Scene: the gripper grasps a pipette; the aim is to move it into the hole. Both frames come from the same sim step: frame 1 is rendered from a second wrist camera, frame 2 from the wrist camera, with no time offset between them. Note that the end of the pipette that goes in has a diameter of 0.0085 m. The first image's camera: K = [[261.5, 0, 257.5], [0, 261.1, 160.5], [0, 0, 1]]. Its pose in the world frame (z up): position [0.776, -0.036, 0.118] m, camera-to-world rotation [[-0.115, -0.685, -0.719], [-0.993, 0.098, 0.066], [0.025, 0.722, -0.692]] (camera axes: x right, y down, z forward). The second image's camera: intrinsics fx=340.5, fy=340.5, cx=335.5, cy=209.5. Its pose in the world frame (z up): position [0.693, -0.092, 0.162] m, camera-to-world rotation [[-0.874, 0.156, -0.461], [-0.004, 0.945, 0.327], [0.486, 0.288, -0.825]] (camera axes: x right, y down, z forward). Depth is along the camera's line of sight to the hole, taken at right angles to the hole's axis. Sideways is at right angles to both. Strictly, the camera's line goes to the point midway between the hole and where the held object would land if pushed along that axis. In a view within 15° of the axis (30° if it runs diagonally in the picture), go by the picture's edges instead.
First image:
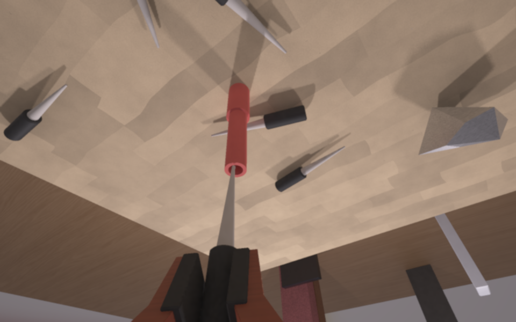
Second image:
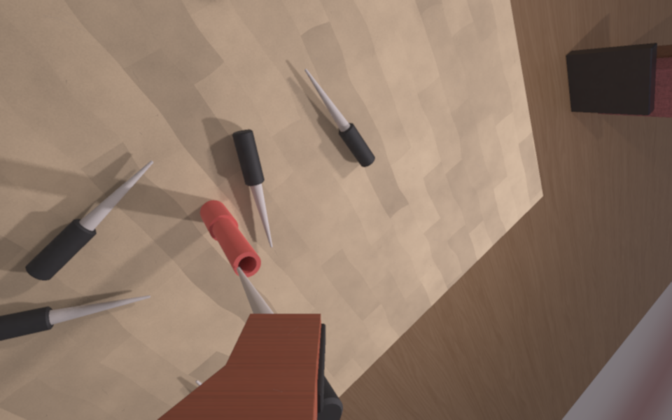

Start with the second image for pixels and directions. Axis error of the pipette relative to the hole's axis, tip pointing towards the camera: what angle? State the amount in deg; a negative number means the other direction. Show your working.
Tip at (238, 268)
30 mm back along its center line: (256, 302)
If it were straight, that would be at (256, 300)
The difference has a component of 2.0 px away from the camera
At about 1.99 px/mm, that's 2.0 / 1.99 = 1.0 mm
Its rear end leans asin(1.0 / 30) = 2° that way, so its tip points towards the camera
So: 2
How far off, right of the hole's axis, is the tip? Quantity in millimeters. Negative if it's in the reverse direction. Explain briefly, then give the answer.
Tip at (238, 268), hole at (247, 264)
Gap along the axis ≈ 1.1 mm
Pushed straight in, it lands at (237, 267)
Its miss has a component of 9.9 px left
Scale that way ≈ 2.15 px/mm
Offset = 9.9 / 2.15 = 4.6 mm
So: -4.6
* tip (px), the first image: (233, 166)
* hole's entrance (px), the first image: (235, 170)
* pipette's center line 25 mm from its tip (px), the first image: (230, 200)
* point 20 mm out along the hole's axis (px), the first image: (234, 196)
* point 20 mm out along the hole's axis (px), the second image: (259, 283)
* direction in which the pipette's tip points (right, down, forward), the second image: [-0.49, -0.32, 0.81]
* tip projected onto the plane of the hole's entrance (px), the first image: (233, 164)
